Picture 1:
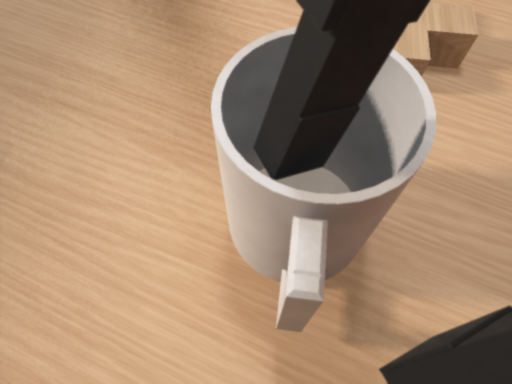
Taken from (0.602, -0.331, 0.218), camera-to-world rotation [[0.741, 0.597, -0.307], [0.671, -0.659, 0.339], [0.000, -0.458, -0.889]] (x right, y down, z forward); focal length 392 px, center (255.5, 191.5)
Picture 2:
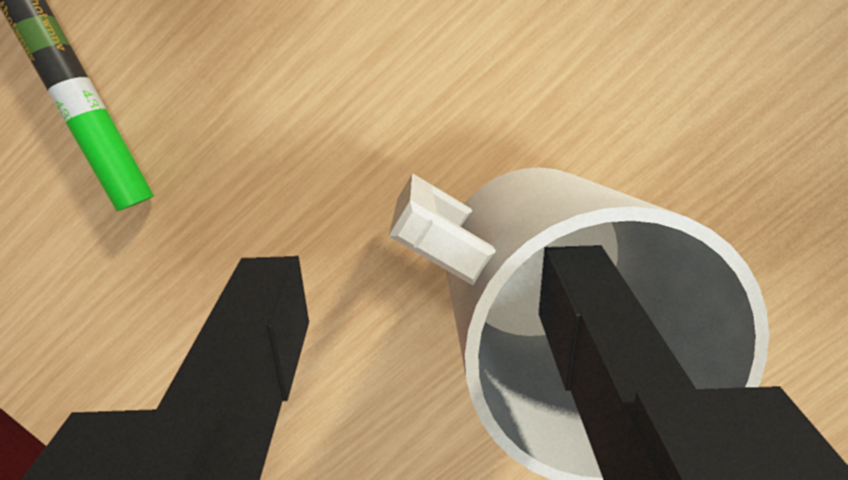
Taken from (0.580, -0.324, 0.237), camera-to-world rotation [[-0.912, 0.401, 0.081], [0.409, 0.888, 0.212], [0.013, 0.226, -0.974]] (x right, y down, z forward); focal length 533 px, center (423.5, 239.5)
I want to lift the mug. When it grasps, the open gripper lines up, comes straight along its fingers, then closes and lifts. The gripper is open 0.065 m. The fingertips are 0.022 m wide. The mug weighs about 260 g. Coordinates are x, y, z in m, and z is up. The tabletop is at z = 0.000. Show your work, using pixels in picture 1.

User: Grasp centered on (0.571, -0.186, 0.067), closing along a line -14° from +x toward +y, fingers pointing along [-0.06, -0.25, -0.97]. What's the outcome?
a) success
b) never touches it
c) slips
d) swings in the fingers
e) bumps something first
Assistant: Open fingertips: (362, 61) and (455, 147)
Their height above the table: 0.067 m
Way in: clear.
Between the pads: nothing. They close 0.009 m to the side of it.
Answer: b
